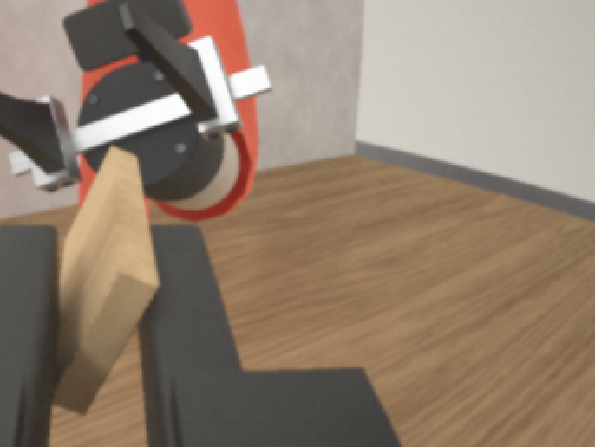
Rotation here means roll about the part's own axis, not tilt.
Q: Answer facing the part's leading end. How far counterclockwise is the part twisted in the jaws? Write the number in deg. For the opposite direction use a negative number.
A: 25
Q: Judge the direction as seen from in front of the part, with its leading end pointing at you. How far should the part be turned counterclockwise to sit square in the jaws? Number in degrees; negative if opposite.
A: -25
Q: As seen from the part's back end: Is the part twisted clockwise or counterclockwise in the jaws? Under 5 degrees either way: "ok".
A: Clockwise
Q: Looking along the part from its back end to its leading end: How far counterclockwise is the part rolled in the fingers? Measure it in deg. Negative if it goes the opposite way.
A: -25
